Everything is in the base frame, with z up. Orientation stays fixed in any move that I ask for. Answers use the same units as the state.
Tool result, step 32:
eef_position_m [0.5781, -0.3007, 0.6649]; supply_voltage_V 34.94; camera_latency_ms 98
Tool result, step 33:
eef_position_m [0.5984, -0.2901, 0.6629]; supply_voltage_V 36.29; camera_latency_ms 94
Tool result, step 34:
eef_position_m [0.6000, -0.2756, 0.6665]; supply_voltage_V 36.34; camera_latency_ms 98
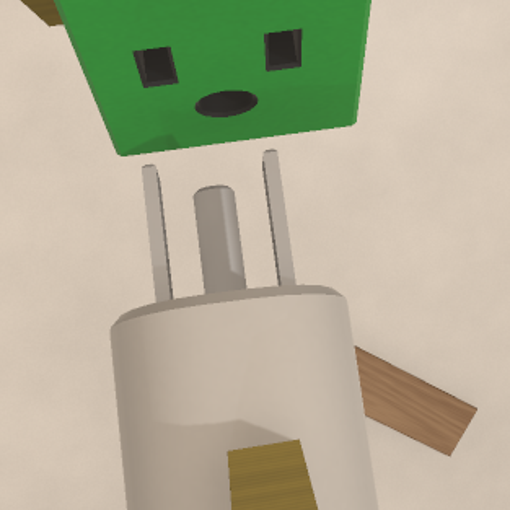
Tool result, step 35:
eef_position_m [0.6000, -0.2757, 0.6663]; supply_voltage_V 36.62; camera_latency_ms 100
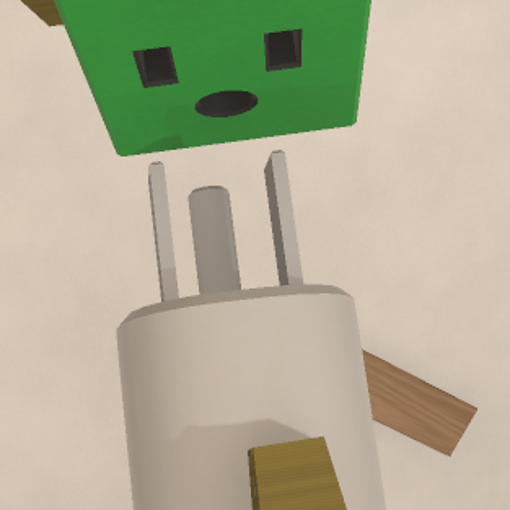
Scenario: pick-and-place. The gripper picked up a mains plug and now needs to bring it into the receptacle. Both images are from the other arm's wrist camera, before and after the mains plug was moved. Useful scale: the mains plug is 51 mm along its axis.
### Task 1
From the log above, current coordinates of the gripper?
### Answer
[0.6000, -0.2757, 0.6663]
